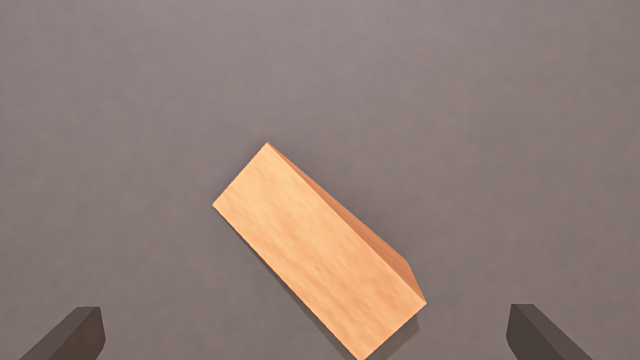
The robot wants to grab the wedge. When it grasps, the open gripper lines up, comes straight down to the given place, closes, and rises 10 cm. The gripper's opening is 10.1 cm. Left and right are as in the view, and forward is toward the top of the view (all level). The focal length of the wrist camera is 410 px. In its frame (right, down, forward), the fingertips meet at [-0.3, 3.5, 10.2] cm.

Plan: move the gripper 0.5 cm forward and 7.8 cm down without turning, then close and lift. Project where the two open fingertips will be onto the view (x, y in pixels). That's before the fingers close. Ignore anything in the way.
[188, 197] and [425, 197]

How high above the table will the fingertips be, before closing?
1.2 cm

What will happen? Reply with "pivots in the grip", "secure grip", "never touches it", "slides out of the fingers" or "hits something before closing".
slides out of the fingers
